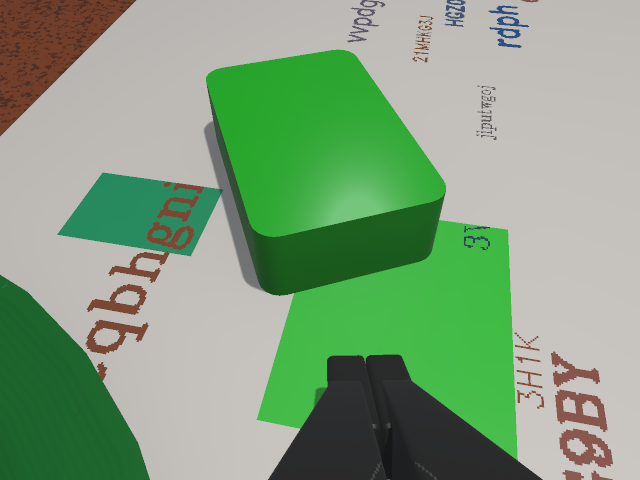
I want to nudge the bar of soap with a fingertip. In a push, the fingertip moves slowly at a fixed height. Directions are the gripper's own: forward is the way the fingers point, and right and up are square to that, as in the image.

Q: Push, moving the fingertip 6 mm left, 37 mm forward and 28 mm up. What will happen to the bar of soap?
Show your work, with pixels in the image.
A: The push goes from (364, 376) to (328, 218).
In the image, it goes mostly up.
The center of mass is at (312, 156).
The push's line passes through the center of mass.
Pushing up, through the center of mass, slides it with almost no turn.
Answer: It slides along with almost no turn.
